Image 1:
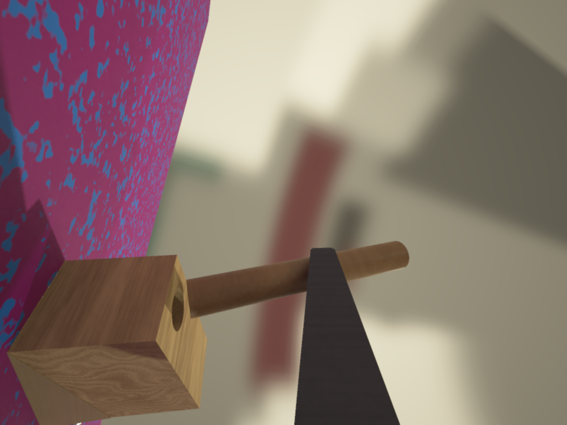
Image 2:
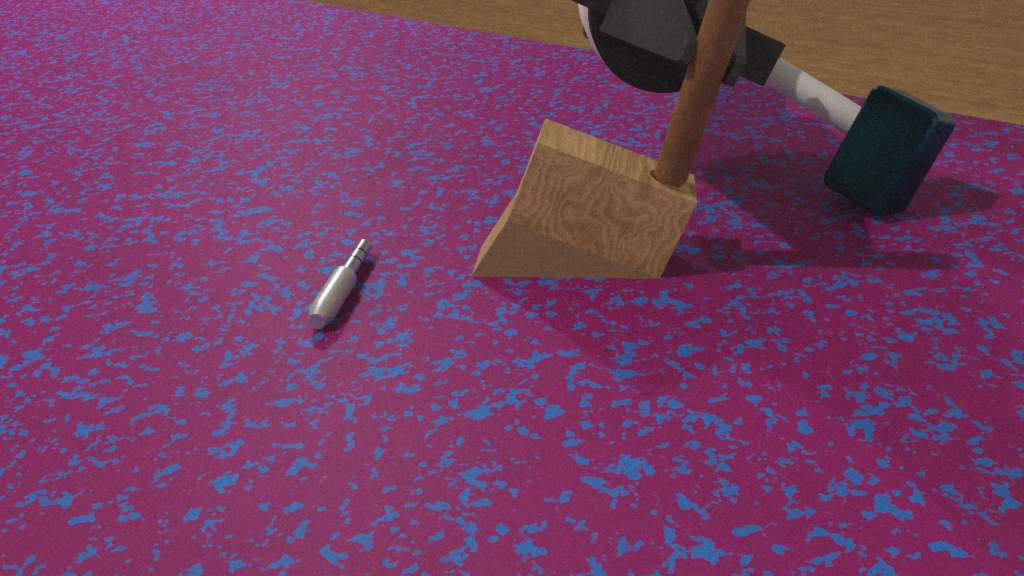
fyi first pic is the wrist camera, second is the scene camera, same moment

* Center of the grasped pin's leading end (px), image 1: (188, 299)
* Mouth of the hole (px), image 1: (178, 309)
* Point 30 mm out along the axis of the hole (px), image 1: (269, 302)
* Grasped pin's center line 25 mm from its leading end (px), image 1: (259, 284)
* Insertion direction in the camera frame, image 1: [-1.00, 0.04, -0.09]
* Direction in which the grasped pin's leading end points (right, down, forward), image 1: [-0.92, 0.11, -0.37]
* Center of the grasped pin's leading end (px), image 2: (670, 175)
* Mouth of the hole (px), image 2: (665, 178)
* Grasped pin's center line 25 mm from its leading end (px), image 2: (688, 122)
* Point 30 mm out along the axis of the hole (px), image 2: (698, 109)
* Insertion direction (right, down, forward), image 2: [-0.33, 0.81, 0.49]
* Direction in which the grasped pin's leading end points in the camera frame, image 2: [-0.15, 0.70, 0.70]
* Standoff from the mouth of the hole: 3.0 mm
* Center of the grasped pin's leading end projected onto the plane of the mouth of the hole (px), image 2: (667, 182)
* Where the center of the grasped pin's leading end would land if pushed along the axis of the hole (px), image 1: (179, 299)
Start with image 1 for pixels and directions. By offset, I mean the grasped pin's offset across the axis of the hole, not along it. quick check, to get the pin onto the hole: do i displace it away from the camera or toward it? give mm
toward the camera, 1.0 mm
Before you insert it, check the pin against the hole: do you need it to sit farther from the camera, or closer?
Closer
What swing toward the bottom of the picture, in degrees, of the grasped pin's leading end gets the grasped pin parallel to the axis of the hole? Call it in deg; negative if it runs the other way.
-9
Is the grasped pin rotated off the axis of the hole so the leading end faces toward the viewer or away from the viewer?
Toward
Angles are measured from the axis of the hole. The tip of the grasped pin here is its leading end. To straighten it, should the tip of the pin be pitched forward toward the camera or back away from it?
The tip should be pitched back away from the camera.
